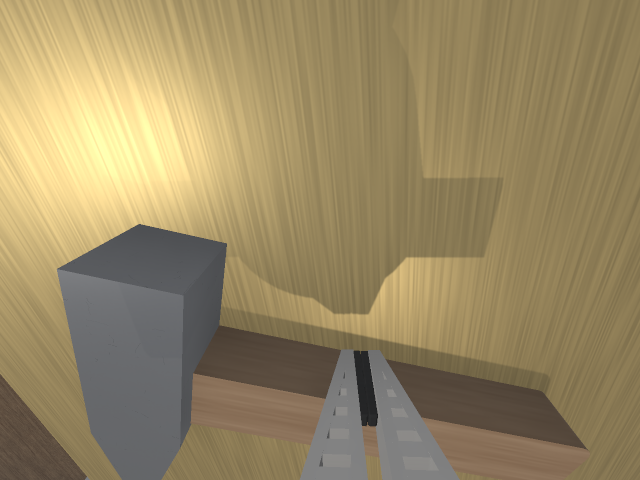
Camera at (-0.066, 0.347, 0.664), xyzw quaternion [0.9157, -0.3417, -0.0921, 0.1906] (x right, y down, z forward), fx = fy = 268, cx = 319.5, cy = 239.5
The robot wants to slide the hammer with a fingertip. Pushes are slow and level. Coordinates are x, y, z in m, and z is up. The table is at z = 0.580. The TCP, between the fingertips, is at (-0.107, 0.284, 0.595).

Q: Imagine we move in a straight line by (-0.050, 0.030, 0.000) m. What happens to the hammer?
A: It slides, and turns clockwise by about 10° (seen from above).

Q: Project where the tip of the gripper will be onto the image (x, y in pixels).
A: (204, 370)
